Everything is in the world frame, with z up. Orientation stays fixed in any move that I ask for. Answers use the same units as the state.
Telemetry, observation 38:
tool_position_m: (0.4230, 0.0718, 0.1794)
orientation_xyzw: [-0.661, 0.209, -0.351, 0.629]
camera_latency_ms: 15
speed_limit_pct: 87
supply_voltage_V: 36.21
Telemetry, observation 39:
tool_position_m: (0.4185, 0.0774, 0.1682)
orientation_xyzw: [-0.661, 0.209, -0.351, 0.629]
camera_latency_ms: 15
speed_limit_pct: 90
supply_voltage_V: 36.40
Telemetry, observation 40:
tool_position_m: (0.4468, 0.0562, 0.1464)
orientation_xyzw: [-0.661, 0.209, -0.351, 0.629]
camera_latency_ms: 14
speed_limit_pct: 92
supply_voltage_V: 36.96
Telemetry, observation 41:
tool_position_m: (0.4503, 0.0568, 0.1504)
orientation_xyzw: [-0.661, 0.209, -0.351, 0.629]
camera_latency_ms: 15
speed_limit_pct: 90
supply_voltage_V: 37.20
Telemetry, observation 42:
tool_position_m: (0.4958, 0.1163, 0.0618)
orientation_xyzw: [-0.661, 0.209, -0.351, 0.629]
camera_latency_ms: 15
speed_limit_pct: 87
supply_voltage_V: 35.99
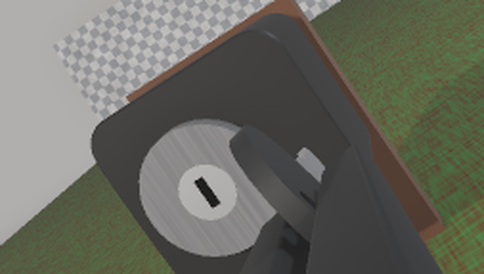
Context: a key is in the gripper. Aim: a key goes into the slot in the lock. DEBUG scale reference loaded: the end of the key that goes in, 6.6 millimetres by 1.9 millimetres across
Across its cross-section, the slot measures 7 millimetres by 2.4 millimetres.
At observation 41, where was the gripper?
(0.4503, 0.0568, 0.1504)
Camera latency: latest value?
15 ms
